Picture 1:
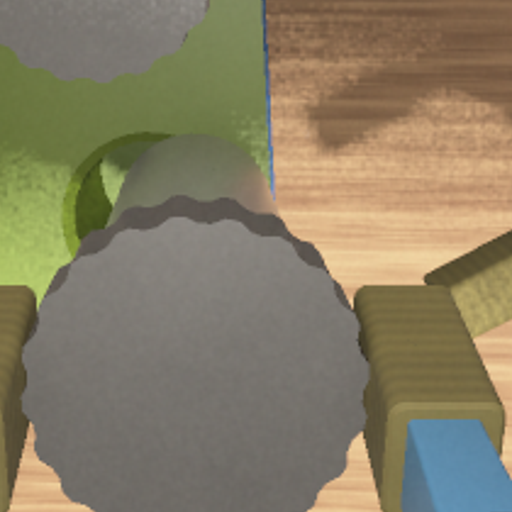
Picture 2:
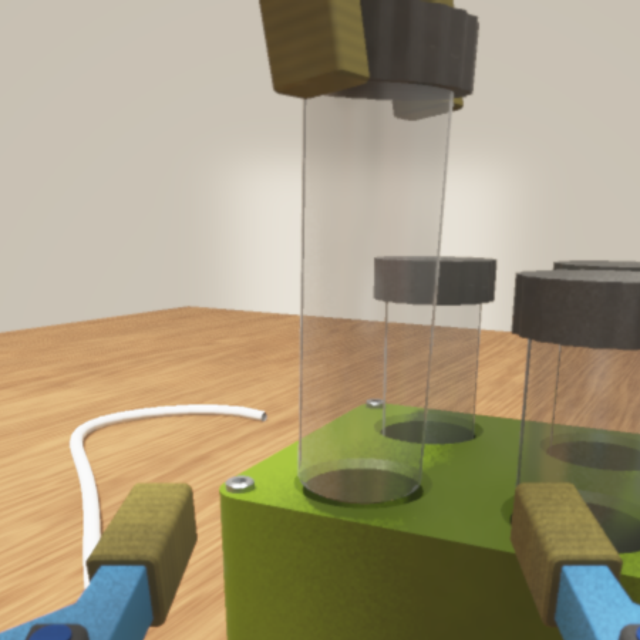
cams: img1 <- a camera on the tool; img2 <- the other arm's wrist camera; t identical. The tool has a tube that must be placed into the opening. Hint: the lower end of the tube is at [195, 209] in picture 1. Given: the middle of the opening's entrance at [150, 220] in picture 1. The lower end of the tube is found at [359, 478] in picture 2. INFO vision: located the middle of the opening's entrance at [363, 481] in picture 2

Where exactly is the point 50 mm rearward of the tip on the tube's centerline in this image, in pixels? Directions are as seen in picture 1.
[195, 283]
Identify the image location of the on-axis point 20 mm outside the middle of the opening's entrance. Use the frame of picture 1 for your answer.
[140, 252]
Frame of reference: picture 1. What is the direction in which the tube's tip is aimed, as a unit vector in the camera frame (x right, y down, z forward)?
[0.00, -0.18, 0.98]
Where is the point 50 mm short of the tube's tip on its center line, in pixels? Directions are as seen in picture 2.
[370, 247]
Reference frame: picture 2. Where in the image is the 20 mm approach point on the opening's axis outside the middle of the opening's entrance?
[364, 399]
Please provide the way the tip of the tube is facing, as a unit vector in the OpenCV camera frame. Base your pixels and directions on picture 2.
[-0.04, 0.93, 0.35]
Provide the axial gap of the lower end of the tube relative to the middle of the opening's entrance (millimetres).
4.0 mm
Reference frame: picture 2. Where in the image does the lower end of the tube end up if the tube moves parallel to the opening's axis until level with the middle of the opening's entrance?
[359, 495]
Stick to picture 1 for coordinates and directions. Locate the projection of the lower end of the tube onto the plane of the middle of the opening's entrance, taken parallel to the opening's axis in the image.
[196, 203]
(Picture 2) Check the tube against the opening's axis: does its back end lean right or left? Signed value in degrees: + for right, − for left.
+1.8
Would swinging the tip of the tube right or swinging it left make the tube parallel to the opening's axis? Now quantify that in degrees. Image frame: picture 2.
right, 1.8 degrees
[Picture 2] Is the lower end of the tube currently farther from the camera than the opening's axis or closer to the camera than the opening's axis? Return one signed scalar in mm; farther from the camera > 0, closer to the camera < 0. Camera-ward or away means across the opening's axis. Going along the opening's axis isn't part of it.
-8.8
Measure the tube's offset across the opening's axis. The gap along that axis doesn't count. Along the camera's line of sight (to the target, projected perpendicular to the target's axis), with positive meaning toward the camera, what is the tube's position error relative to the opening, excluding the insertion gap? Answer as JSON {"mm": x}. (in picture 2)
{"mm": 8.8}
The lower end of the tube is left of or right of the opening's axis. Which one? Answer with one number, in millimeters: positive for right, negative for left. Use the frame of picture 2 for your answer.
-0.8
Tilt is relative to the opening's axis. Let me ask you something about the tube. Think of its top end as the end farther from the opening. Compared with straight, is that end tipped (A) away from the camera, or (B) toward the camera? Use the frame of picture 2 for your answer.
B
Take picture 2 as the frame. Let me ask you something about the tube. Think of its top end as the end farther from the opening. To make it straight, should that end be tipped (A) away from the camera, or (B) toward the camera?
A
